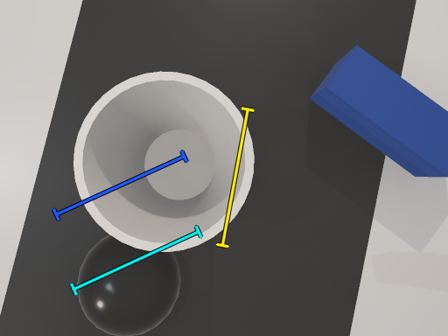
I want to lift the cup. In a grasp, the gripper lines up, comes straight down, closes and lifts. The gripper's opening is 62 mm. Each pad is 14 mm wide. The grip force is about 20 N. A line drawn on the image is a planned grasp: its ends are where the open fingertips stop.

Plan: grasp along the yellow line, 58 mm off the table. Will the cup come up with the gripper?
No.
